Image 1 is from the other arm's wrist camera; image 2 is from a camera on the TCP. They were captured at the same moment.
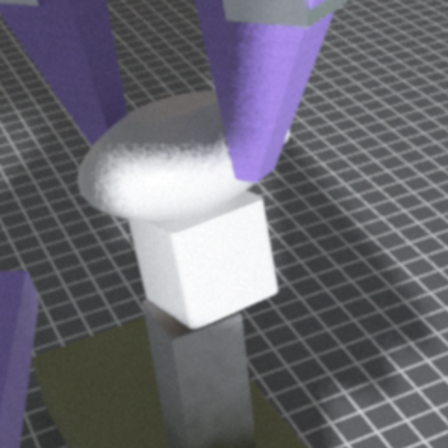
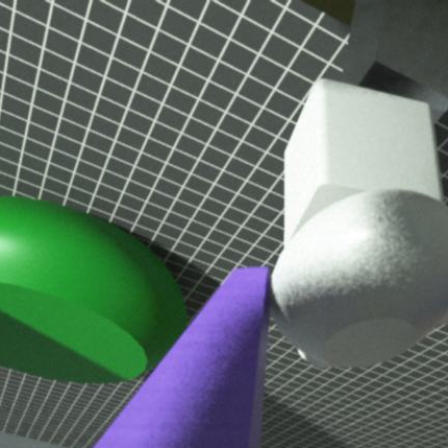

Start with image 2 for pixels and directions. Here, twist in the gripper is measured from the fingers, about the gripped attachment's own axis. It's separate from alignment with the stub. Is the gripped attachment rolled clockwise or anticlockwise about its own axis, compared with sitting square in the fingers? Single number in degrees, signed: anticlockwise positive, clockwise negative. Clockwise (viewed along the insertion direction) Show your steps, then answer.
Across its leading end, its midline runs from (298, 118) to (409, 142)
Square in the fingers, that would run from (296, 133) to (414, 128)
So it's rolled about 21° clockwise
Final answer: -21
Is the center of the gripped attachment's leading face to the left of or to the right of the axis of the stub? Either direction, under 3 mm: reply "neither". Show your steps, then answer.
Leading end at (355, 130), stub at (392, 110)
Gap along the axis ≈ 6.0 mm
Pushed straight on, it lands at (359, 108)
Its miss has a component of 33.6 px to the left
Scale that way ≈ 5.14 px/mm
Offset = 33.6 / 5.14 = 6.5 mm
Final answer: left
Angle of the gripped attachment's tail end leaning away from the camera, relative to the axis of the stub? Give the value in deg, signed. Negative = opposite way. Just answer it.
4
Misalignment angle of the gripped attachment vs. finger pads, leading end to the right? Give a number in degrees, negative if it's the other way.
-3
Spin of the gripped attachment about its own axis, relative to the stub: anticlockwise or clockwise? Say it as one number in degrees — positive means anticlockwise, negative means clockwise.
7
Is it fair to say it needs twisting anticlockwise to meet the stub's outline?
No
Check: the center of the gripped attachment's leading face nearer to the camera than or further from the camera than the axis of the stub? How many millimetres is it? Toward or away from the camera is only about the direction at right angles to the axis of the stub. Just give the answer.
0.6 mm further
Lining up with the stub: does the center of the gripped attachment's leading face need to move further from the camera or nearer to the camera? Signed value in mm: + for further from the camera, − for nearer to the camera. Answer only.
-0.6
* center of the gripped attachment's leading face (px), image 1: (211, 294)
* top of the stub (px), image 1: (191, 307)
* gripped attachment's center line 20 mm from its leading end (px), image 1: (195, 212)
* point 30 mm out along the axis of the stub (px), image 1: (174, 194)
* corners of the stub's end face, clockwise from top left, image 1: (142, 301), (209, 277), (241, 314), (172, 340)
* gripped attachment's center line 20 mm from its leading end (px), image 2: (361, 219)
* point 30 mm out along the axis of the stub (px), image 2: (378, 235)
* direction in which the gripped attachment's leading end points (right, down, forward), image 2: [-0.05, -0.89, 0.46]
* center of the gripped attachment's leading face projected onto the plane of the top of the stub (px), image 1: (214, 315)
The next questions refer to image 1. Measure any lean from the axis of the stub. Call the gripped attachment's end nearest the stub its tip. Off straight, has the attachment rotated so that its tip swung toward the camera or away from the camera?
Toward the camera
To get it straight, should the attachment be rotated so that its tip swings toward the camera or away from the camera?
Away from the camera
